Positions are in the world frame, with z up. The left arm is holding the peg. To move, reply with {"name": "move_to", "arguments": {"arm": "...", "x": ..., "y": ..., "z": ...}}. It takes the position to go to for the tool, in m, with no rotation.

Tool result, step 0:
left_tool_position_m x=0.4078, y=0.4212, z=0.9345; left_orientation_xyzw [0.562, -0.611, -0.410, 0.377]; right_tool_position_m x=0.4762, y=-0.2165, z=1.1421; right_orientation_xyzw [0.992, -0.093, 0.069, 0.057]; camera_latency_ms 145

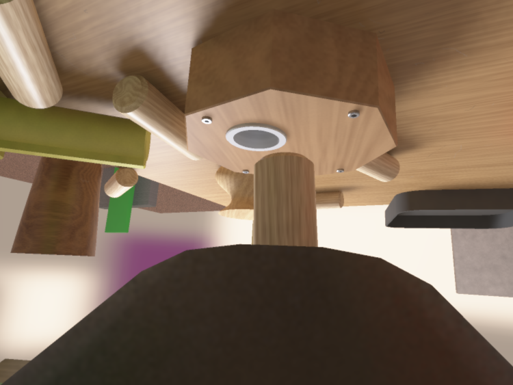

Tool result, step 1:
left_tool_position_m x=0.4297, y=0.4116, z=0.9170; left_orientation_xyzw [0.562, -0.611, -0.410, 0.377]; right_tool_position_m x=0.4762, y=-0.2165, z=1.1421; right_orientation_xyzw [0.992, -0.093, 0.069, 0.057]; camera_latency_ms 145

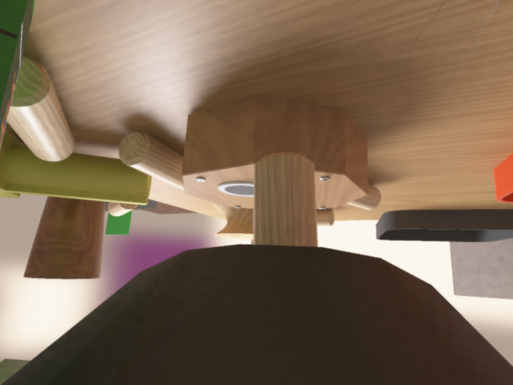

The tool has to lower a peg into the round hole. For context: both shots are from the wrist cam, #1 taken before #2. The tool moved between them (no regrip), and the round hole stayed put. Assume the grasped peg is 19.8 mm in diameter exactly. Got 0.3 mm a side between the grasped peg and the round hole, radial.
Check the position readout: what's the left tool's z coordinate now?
0.9170
